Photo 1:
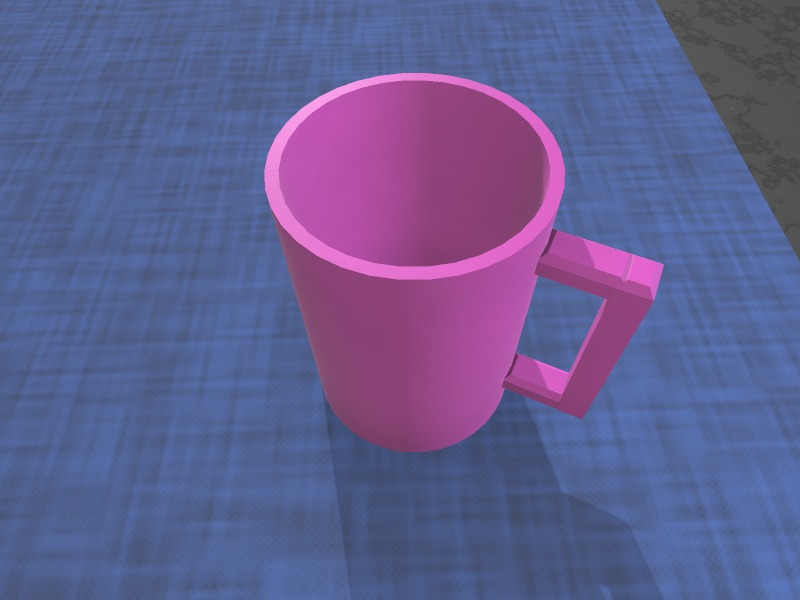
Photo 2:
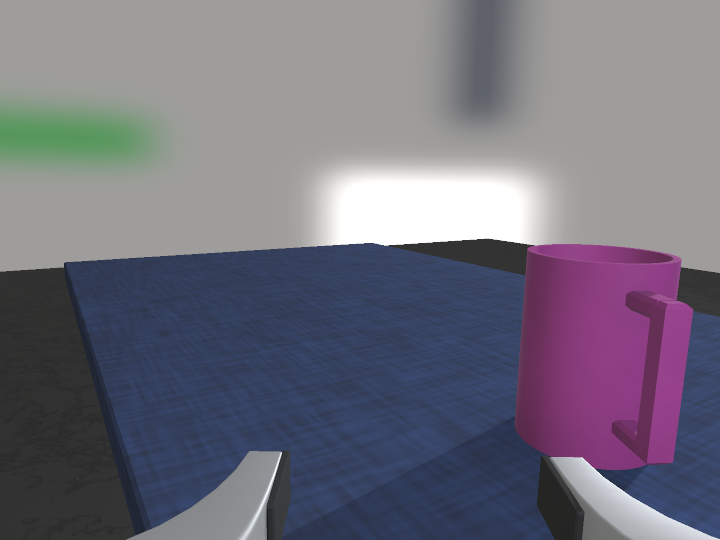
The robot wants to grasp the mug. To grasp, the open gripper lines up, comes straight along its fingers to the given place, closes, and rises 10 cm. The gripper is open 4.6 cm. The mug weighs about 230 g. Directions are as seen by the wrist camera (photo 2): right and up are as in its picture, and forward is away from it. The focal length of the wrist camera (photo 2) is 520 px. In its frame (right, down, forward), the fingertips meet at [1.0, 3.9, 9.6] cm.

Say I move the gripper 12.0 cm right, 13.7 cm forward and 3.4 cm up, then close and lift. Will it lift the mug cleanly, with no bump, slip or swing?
No.

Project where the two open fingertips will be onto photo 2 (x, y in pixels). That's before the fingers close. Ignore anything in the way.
[598, 279] and [701, 281]
